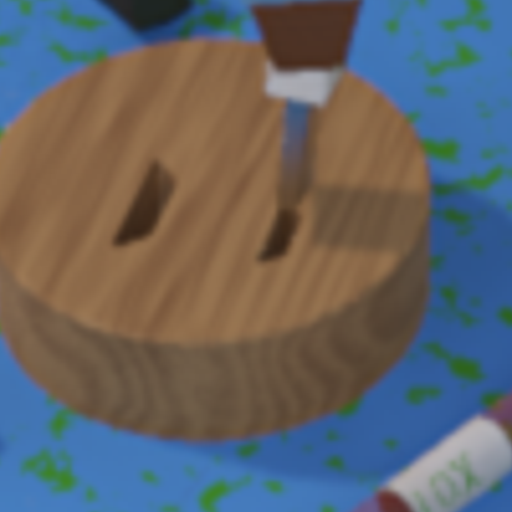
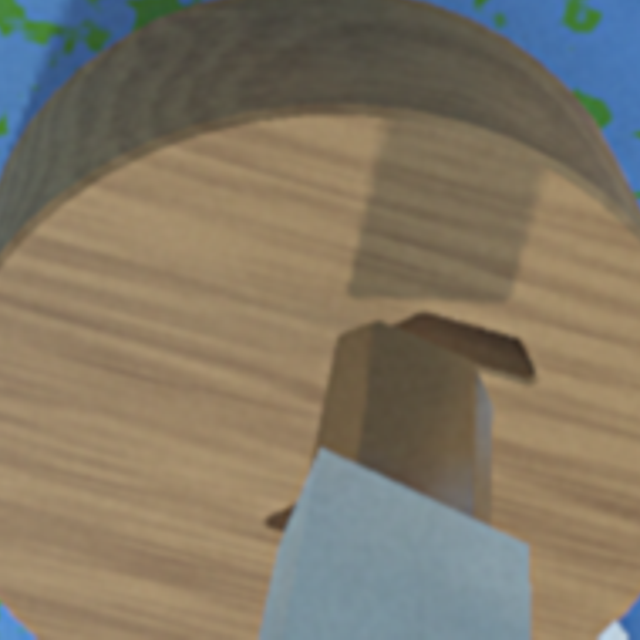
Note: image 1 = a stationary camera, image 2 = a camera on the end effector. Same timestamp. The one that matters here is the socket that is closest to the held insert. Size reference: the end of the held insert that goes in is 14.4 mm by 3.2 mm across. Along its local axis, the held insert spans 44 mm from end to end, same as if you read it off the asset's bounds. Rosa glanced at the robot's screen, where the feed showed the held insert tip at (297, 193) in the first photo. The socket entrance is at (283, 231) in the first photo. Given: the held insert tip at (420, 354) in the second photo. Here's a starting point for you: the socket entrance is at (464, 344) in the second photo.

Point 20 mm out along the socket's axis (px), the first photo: (280, 138)
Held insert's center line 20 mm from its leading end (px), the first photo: (307, 83)
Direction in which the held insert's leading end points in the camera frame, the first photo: [-0.09, 0.89, 0.44]
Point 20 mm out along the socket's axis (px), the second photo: (514, 544)
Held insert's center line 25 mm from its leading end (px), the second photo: (395, 592)
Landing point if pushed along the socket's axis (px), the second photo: (413, 322)
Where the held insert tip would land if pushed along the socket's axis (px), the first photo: (297, 210)
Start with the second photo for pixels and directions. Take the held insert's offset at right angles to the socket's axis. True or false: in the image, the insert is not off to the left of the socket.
False
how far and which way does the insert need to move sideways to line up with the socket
4.1 mm right
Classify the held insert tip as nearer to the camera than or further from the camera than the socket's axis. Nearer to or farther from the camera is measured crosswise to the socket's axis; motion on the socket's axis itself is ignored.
Nearer
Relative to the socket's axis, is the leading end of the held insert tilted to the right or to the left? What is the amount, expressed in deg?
Right, 11°
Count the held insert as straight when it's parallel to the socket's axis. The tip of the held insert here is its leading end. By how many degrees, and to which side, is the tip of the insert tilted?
11° to the right
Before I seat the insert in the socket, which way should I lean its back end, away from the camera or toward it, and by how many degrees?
Away from the camera, by 9 degrees.
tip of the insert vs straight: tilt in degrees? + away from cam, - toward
+9°
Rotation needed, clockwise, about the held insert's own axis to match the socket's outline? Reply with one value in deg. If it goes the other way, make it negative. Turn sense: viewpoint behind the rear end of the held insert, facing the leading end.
0
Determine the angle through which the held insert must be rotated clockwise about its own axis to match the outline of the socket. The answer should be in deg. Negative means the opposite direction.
0
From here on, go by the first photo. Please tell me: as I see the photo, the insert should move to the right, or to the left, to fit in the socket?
To the left
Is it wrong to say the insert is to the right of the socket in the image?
No
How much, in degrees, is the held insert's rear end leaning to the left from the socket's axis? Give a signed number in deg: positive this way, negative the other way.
-6
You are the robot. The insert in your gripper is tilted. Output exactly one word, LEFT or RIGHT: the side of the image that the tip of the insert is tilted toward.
LEFT
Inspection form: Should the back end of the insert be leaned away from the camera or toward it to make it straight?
The back end should be leaned 13° toward the camera.
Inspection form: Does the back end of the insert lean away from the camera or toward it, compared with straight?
The back end leans 13° away from the camera.
